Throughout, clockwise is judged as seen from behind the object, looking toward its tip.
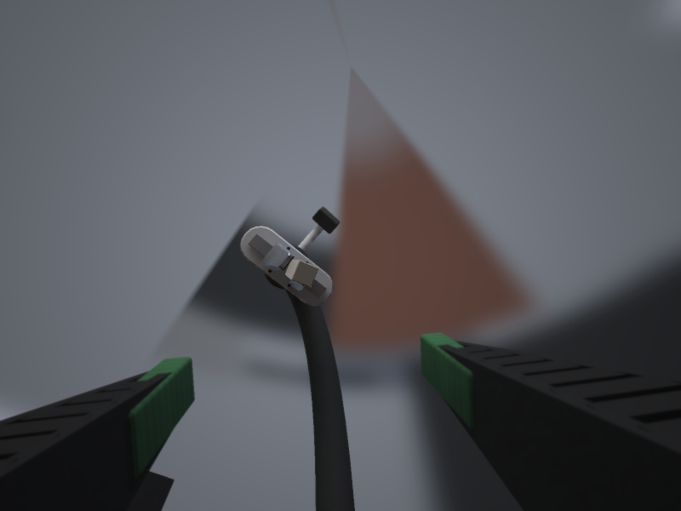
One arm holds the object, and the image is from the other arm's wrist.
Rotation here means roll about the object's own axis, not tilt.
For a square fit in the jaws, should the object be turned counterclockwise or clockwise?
counterclockwise
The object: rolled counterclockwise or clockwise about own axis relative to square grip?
clockwise
